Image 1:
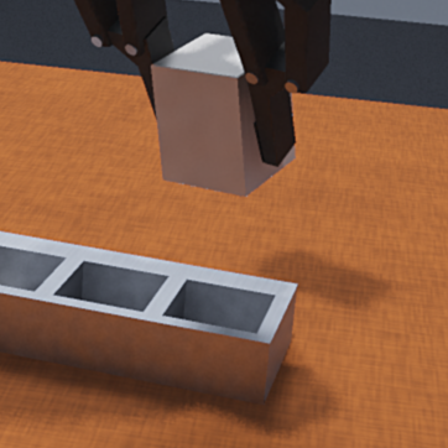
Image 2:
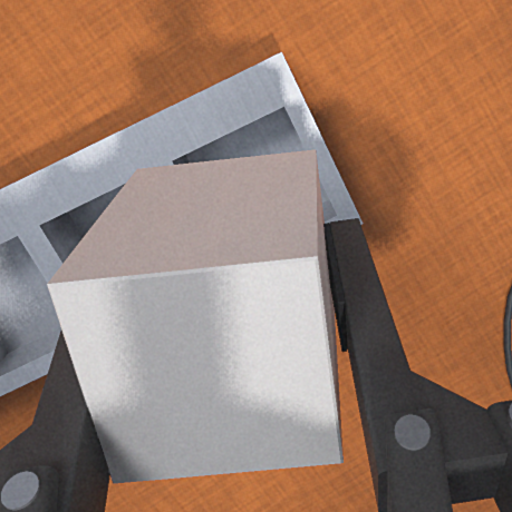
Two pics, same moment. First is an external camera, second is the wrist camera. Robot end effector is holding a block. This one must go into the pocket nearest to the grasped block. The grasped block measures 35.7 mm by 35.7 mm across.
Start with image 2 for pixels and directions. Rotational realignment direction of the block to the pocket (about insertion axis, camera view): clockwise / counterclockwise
counterclockwise

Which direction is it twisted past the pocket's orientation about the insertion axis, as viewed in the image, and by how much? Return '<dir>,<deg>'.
clockwise,18.6

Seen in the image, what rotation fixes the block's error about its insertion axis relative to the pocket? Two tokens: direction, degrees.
anticlockwise 18.6

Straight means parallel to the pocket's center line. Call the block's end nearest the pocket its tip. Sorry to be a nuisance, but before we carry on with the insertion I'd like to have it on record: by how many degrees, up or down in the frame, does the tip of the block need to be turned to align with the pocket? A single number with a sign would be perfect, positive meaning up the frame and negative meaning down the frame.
-9.9°

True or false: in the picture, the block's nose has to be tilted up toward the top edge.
False

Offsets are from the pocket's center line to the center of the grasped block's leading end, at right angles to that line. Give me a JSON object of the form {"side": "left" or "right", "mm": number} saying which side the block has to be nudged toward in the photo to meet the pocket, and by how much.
{"side": "right", "mm": 1.8}

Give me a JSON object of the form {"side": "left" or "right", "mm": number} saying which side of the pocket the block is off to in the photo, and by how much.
{"side": "left", "mm": 1.8}

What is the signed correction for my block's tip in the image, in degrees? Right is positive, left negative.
-3.6°

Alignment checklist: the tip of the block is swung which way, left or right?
right

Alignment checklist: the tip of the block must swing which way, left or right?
left
